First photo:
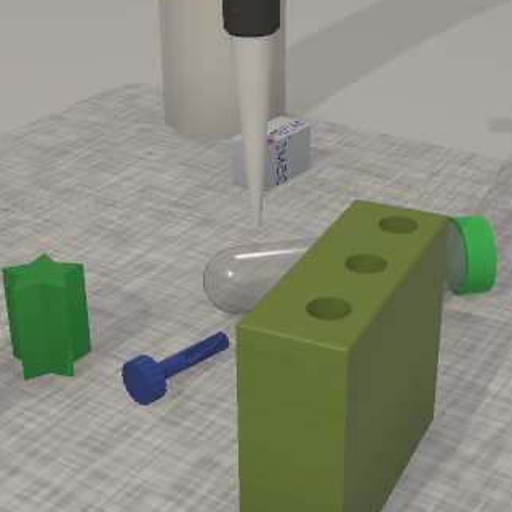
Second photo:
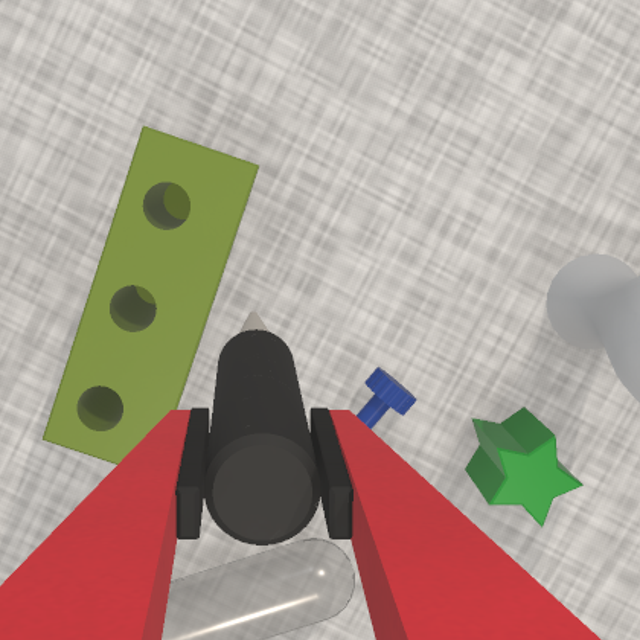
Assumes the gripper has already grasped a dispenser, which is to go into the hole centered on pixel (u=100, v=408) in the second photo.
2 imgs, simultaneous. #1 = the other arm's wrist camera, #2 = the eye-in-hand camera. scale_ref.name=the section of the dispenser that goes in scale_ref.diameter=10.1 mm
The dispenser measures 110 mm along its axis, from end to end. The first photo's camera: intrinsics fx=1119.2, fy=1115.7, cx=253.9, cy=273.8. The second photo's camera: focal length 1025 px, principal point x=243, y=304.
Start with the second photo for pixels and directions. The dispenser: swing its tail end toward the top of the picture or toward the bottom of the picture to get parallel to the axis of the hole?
up
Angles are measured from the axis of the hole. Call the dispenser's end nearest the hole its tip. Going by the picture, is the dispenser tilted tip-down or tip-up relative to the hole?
tip-up
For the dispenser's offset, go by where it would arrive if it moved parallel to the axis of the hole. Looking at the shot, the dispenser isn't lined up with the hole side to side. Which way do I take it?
Left
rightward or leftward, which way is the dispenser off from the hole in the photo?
rightward
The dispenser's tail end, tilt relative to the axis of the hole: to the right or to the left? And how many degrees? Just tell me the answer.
right, 1 degree
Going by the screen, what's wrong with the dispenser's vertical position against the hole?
It's high
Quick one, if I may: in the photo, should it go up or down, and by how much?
Down, 23 mm
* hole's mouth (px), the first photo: x=398, y=224
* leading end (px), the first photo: x=256, y=226
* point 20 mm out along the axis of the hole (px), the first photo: x=402, y=153
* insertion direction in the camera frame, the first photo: [0.01, 0.88, 0.47]
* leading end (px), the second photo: x=253, y=315
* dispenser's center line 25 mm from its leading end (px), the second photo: x=254, y=338
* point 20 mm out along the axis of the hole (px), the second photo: x=85, y=431
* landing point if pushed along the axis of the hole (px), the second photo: x=253, y=310
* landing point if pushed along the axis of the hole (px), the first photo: x=257, y=258
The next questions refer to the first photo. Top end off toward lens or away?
away
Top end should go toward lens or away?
toward
